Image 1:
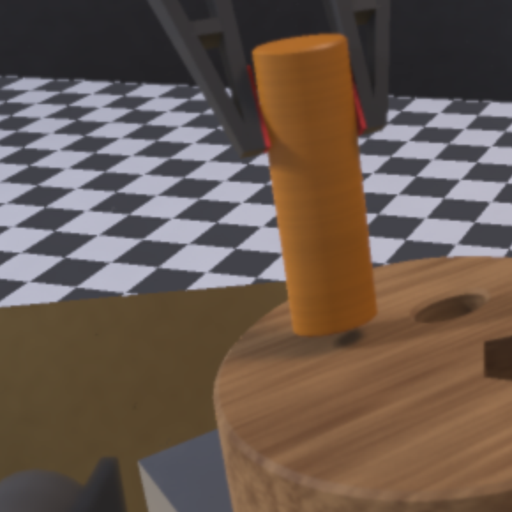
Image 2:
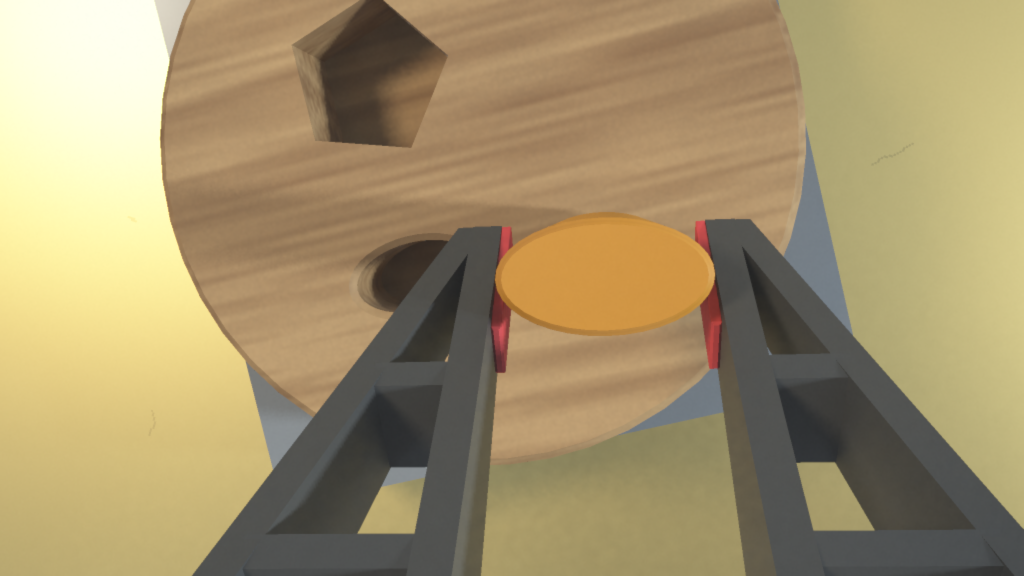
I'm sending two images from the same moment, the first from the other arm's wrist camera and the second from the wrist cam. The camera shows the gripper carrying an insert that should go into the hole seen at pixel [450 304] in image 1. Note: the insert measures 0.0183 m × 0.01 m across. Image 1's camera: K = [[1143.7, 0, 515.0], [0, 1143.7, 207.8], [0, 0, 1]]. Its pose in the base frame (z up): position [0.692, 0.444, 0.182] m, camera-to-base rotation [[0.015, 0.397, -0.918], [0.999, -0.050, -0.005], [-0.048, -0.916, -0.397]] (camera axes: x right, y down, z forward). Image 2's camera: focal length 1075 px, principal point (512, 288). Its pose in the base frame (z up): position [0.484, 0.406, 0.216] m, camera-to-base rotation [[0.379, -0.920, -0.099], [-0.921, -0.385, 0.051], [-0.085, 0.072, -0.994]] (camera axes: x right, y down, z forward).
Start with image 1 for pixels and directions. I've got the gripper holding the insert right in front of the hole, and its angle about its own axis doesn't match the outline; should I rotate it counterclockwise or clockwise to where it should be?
Rotate it 12° counterclockwise.

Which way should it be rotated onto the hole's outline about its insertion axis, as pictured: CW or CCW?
CCW

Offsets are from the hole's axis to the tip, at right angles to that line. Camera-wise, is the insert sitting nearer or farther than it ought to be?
nearer

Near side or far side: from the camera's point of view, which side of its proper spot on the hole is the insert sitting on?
Near side
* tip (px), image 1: (336, 323)
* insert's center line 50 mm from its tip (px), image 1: (307, 97)
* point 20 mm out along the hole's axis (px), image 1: (444, 224)
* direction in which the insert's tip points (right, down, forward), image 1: [0.05, 0.92, 0.39]
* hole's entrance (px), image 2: (416, 276)
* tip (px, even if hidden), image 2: (603, 247)
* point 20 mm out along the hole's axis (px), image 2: (389, 286)
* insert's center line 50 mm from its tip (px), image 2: (603, 269)
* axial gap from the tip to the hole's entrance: 4.7 mm
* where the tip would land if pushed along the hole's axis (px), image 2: (603, 246)
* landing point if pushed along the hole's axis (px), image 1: (338, 342)

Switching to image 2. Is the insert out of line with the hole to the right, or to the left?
right

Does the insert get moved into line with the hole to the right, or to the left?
left
